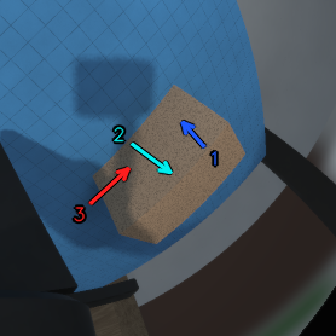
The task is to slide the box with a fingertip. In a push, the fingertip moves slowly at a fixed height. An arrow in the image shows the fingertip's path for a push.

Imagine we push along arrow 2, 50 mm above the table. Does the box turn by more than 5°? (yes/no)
no

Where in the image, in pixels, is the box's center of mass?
(170, 168)

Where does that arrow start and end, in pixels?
From (132, 144) to (170, 172)
